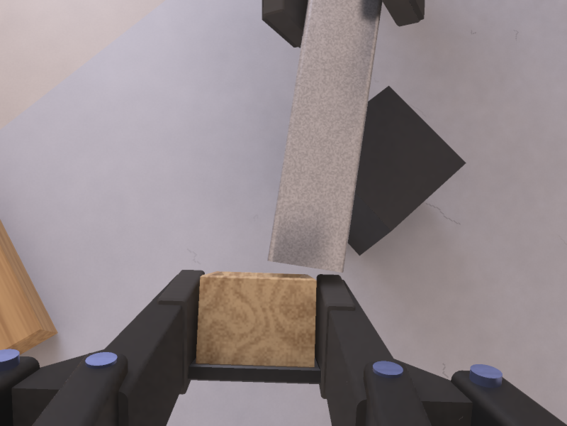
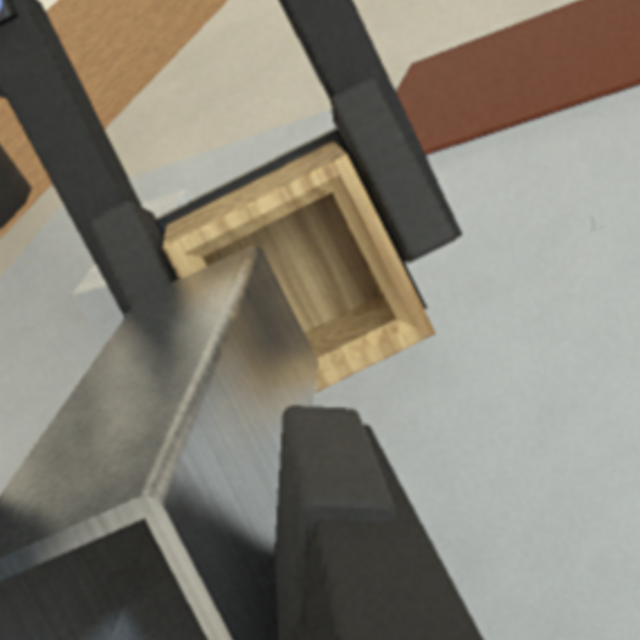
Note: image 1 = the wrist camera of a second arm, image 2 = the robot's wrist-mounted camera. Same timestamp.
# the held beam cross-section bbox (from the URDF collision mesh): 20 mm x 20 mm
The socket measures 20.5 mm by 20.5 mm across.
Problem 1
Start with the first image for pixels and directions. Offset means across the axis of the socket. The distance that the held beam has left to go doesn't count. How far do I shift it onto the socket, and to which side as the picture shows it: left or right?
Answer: 11.9 mm to the left
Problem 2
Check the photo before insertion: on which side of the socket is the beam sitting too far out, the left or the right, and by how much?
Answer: The right, 11.9 mm
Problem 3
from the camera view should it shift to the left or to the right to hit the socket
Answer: to the left
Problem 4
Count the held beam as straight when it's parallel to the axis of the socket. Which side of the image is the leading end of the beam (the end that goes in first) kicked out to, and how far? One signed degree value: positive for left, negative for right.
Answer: 7°
